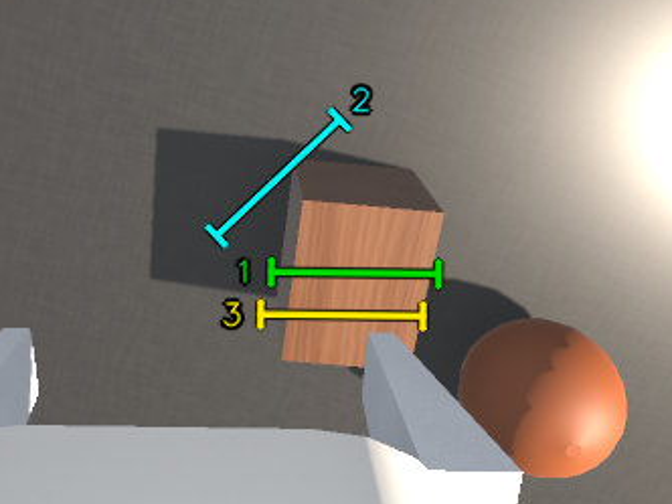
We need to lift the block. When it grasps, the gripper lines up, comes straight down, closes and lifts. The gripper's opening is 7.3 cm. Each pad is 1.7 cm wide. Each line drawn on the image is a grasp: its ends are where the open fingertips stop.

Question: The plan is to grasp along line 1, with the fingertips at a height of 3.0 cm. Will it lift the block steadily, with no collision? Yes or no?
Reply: Yes
